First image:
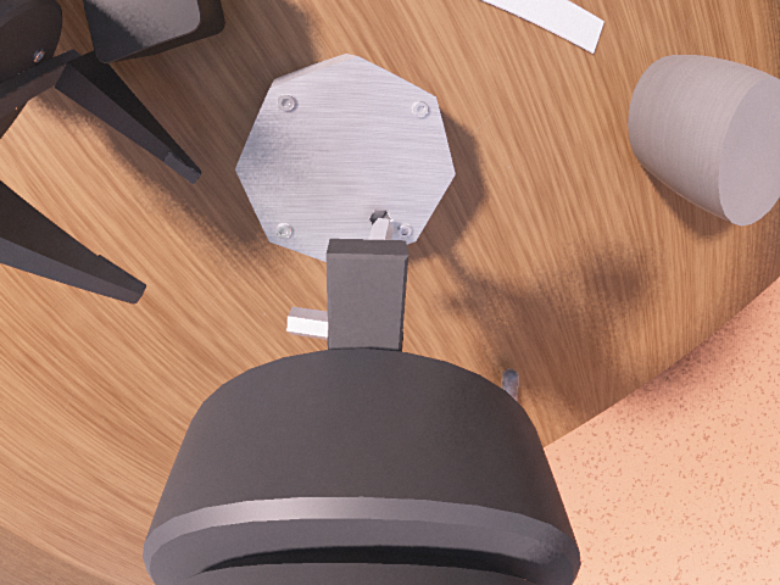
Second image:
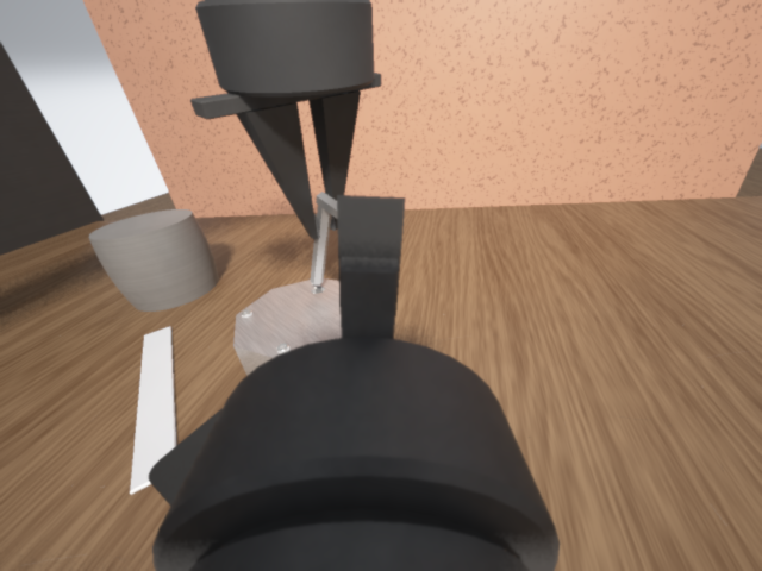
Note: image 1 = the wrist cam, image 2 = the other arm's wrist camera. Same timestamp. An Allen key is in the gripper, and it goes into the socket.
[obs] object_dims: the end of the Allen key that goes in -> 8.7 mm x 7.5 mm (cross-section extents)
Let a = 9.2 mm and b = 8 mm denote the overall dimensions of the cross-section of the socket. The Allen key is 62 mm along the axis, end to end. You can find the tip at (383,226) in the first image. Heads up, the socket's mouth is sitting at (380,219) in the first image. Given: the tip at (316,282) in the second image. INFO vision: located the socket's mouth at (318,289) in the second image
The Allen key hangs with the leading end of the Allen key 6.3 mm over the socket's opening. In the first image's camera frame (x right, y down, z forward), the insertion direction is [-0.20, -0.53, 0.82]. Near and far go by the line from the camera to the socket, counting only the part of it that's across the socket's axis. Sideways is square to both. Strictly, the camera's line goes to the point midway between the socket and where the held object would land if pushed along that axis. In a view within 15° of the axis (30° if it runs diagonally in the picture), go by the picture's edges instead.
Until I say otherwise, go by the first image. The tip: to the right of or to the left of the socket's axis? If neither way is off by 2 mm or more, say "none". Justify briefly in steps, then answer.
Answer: Tip at (383,226), socket at (380,219)
Gap along the axis ≈ 6.3 mm
Pushed straight in, it lands at (380,219)
Its miss has a component of 0.2 px to the left
Scale that way ≈ 2.45 px/mm
Offset = 0.2 / 2.45 = 0.1 mm
Answer: none
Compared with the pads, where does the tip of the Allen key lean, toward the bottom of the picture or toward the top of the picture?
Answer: Up
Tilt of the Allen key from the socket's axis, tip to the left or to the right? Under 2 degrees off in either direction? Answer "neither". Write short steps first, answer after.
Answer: Tip at (383,226)
10 mm back along its center line: (379,239)
If it were straight, that would be at (388,236)
The difference has a component of 9.0 px to the left
At about 2.65 px/mm, that's 9.0 / 2.65 = 3.4 mm
Its tail end leans asin(3.4 / 10) = 20° that way, so its tip points to the right
Answer: Right
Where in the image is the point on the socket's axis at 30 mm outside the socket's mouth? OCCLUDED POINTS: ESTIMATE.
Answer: (396,253)
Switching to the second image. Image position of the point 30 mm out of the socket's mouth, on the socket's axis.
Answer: (308,250)
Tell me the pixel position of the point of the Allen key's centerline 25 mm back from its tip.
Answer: (320,250)
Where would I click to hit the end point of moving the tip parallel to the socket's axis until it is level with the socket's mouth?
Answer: (318,289)
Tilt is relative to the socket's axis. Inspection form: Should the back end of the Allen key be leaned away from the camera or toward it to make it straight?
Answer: The back end should be leaned 12° away from the camera.
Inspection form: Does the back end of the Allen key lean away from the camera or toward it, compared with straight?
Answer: The back end leans 12° toward the camera.
